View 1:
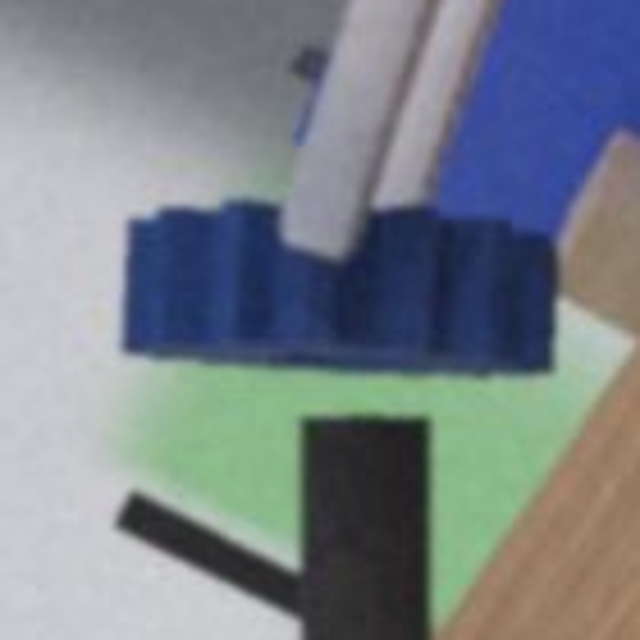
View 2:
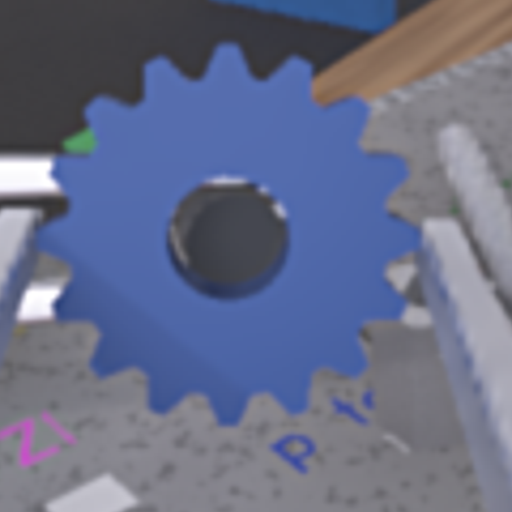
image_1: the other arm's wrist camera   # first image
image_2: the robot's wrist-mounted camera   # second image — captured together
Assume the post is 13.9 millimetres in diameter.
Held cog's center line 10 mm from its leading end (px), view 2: (228, 236)
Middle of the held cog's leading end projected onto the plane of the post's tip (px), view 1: (336, 416)
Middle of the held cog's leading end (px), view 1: (336, 361)
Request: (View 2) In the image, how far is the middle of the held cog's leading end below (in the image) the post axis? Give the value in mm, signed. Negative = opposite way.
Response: -3.0
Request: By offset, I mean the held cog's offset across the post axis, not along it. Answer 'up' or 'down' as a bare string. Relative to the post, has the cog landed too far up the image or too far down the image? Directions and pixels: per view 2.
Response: up
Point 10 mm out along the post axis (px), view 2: (238, 253)
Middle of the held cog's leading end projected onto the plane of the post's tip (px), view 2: (228, 225)
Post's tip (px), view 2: (238, 248)
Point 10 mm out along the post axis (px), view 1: (365, 321)
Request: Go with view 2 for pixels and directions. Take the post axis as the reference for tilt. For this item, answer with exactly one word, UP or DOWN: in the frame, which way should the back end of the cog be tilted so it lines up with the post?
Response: UP
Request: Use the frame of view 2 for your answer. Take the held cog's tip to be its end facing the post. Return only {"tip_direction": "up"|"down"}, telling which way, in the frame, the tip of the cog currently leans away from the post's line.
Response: {"tip_direction": "up"}
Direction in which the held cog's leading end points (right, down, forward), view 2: [0.01, -0.10, 1.00]
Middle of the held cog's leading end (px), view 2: (228, 227)
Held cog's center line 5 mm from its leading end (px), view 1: (338, 313)
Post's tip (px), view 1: (365, 417)
